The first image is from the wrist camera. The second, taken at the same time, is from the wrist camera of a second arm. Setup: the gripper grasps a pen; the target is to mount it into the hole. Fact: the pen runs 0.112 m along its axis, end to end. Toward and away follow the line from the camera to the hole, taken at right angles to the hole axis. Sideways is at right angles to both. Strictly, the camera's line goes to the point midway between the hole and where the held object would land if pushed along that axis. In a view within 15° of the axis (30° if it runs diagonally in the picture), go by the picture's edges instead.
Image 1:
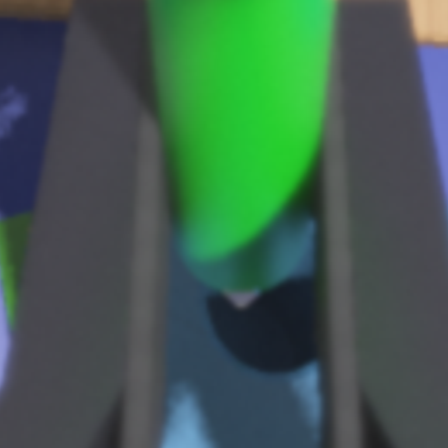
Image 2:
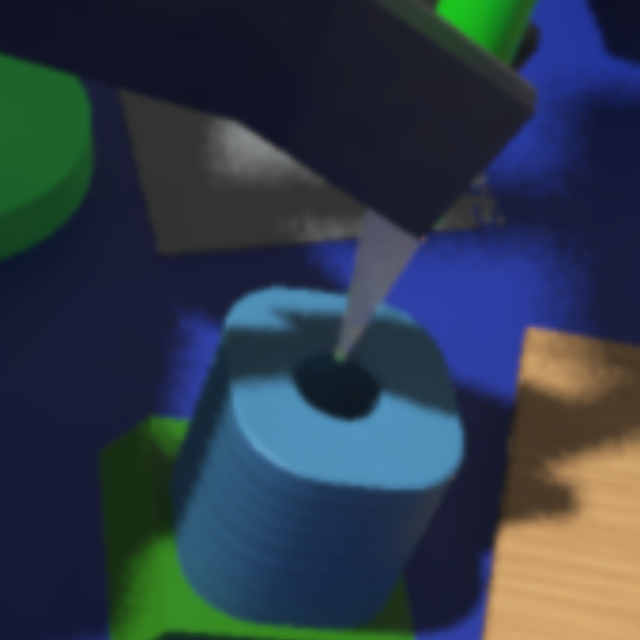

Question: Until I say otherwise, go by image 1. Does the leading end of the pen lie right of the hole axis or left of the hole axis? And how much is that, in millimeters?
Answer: left, 2.0 mm

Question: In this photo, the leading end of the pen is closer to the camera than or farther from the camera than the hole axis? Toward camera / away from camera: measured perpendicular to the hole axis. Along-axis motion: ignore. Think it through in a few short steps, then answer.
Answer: Image 1: leading end at [241, 300], hole at [276, 293]
Image 2: leading end at [339, 358], hole at [339, 383]
Let g be the gap along the axis, d the offset away from image 1's camera, and s the offset to the right in image 1
s ≈ -2.0 mm
In image 1 it looks -2.0 mm out along the axis: 0.27 g + 0.96 d + 0.02 s = -2.0
In image 2 it looks 2.7 mm out along the axis: 0.74 g - 0.29 d - 0.6 s = 2.7
Solving: g = 1.1 mm, d = -2.4 mm
Answer: closer

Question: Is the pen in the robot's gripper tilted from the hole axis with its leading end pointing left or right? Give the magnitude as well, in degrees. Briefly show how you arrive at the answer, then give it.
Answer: Leading end at [241, 300]
50 mm back along its center line: [241, 79]
If it were straight, that would be at [366, 88]
The difference has a component of 110.4 px left
At about 18.2 px/mm, that's 110.4 / 18.2 = 6.1 mm
Its tail end leans asin(6.1 / 50) = 7° that way, so its leading end points right
Answer: right, 7 deg
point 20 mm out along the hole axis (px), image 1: [321, 224]
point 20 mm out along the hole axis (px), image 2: [393, 260]
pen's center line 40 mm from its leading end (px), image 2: [461, 65]
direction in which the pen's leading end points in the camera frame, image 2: [-0.30, 0.70, 0.65]
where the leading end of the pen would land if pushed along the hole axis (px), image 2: [336, 364]
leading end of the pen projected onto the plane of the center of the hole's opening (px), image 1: [239, 304]

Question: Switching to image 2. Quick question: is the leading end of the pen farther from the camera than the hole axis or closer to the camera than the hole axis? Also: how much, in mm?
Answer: farther, 2.8 mm
